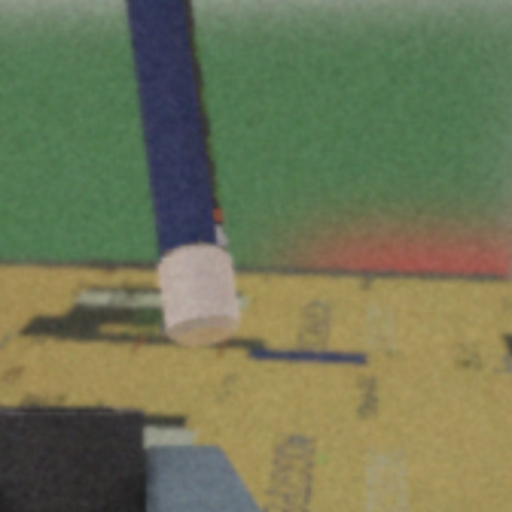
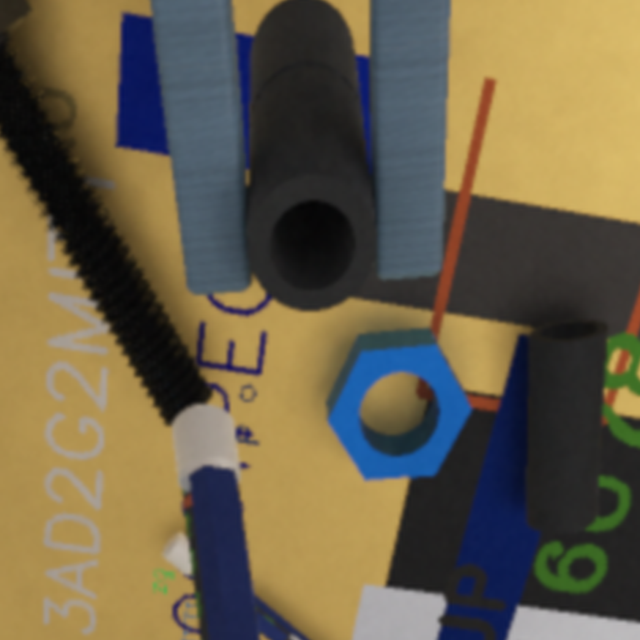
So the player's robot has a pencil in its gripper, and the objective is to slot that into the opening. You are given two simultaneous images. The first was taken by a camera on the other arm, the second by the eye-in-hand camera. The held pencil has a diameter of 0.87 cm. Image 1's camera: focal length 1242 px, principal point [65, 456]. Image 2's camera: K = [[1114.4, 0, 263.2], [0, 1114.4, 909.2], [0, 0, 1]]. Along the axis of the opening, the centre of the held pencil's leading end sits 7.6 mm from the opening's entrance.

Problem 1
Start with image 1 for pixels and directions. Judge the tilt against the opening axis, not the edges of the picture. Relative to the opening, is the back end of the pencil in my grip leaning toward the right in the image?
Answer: No

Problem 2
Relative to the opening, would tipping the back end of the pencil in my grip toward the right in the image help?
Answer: Yes

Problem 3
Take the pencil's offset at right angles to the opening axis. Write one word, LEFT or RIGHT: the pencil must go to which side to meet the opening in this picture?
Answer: LEFT

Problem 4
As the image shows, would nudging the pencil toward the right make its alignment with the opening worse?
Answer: Yes

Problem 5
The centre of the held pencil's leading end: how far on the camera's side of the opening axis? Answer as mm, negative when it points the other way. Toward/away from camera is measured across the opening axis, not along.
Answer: -19.1

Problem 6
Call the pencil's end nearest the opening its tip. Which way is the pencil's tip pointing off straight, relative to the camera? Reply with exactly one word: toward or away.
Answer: toward

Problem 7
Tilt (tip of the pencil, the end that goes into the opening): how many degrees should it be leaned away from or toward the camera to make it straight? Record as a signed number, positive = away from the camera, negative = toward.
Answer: 19°
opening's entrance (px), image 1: [64, 410]
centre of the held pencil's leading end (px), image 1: [204, 336]
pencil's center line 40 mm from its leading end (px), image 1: [163, 36]
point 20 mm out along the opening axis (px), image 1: [63, 215]
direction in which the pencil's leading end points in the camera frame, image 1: [0.10, 0.97, -0.24]
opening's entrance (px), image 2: [312, 246]
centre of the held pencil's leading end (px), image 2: [202, 421]
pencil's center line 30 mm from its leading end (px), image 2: [227, 612]
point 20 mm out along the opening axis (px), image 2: [316, 329]
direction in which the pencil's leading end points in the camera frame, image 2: [-0.12, -0.96, 0.27]
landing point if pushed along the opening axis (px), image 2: [203, 390]
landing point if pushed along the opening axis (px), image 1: [204, 400]
